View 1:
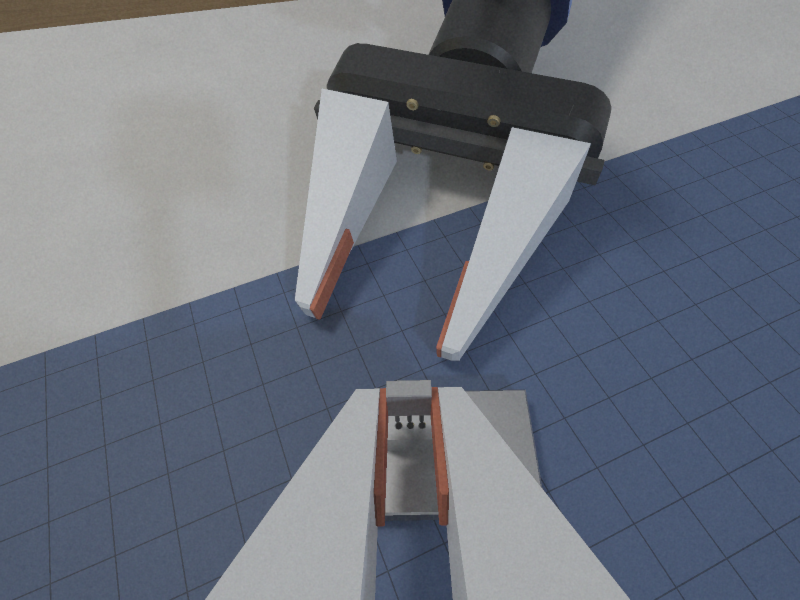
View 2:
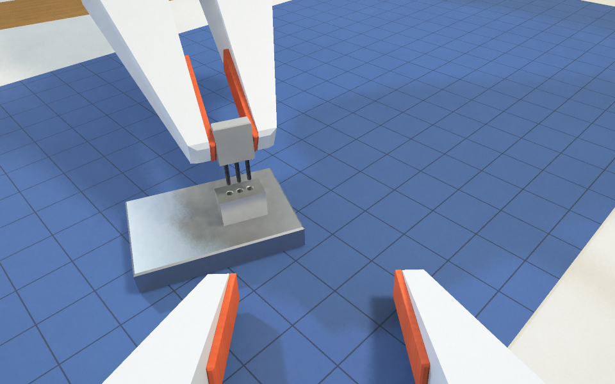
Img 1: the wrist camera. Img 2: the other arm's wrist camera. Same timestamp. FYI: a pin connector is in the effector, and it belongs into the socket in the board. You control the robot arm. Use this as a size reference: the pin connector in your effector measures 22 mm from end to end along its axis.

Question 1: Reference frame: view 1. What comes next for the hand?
It's lined up and straight, so guide it straight in.
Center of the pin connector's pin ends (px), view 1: (409, 420)
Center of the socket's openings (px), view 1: (410, 425)
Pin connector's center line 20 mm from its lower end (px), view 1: (408, 391)
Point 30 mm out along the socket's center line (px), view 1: (409, 381)
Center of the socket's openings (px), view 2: (239, 190)
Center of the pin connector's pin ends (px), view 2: (239, 181)
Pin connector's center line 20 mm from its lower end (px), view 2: (231, 129)
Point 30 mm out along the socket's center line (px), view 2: (228, 111)
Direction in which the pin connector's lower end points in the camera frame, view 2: [0.02, 0.78, 0.62]
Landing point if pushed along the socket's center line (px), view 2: (240, 190)
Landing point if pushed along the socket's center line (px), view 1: (409, 425)
